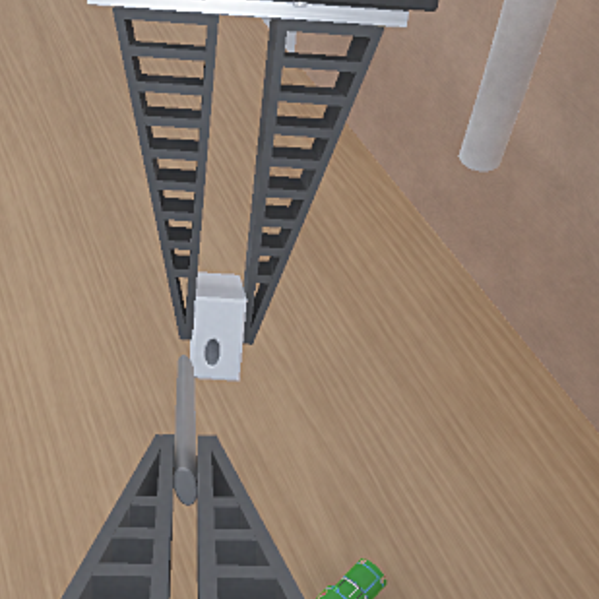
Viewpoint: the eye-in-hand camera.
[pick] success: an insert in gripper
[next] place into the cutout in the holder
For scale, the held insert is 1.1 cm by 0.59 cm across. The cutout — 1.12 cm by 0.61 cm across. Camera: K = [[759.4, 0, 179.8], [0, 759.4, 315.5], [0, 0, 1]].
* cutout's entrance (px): (212, 352)
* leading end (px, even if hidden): (185, 368)
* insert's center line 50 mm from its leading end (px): (185, 423)
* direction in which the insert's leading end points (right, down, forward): [0.01, -0.27, 0.96]
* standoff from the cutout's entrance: 22 mm
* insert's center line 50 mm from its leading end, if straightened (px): (185, 423)
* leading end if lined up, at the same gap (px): (214, 371)
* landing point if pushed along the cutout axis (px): (186, 349)
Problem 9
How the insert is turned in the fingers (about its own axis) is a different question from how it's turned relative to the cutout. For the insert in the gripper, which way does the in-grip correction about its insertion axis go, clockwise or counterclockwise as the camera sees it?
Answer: clockwise
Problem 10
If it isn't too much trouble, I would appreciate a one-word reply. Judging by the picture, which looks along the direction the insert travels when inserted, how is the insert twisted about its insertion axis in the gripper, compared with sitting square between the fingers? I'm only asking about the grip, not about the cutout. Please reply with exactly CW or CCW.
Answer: CCW
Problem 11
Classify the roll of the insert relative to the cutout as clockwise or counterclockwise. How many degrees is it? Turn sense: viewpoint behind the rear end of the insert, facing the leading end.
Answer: counterclockwise, 15.5°
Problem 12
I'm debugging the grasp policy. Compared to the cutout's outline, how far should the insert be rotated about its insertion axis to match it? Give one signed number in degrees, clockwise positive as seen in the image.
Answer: 15.5°
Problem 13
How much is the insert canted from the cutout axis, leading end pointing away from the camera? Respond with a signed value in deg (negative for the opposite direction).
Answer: -0.3
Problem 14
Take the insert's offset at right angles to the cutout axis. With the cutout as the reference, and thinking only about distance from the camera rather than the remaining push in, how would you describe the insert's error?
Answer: Closer to the camera than the target
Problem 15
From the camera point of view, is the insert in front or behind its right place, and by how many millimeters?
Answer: In front, 2 mm
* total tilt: 0.4°
